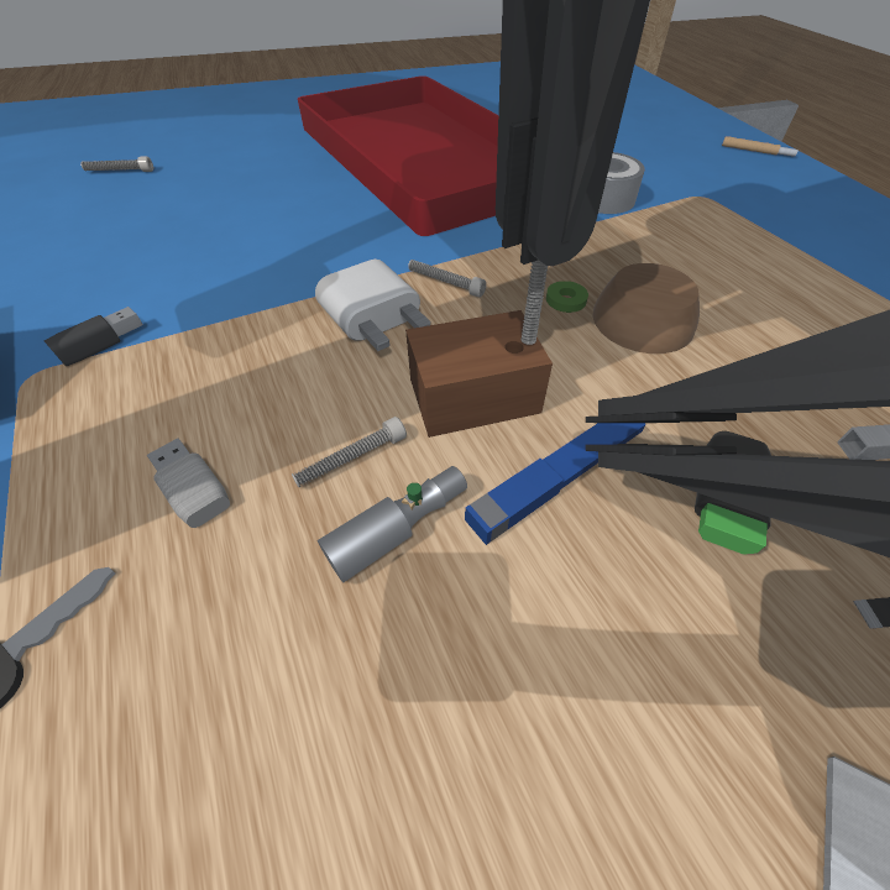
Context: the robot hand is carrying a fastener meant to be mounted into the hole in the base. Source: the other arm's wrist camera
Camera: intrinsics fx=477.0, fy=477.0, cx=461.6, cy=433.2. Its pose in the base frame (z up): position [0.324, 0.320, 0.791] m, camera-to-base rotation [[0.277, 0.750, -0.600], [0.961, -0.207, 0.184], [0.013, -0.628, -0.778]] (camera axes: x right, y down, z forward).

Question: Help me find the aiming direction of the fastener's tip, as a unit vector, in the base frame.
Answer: [0.17, -0.08, -0.98]
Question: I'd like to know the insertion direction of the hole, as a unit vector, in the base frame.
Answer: [0.00, 0.00, -1.00]
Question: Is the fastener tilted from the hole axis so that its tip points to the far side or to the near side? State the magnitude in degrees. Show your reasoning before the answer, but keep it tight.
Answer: If it were straight, the fastener would be seen about 50° from end-on
It's seen about 61° from end-on
Its rear end leans 61 - 50 = 11° to the far side, so its tip points to the near side
So: 11° to the near side
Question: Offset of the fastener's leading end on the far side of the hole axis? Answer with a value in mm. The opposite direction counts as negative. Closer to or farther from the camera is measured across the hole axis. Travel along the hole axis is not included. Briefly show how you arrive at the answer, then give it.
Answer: Tip at [528, 341], hole at [514, 347]
Gap along the axis ≈ 0.6 mm
Pushed straight in, it lands at [528, 342]
Its miss has a component of 6.6 px to the far side
Scale that way ≈ 1.7 px/mm
Offset = 6.6 / 1.7 = 3.9 mm
So: 3.9
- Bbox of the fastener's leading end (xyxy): [521, 337, 535, 344]
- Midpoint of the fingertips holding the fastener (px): [540, 246]
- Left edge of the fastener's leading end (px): [521, 340]
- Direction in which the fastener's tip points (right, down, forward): [-0.04, 0.76, 0.65]
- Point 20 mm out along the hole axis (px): [519, 303]
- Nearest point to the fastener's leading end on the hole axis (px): [514, 345]
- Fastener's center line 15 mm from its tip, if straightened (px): [533, 308]
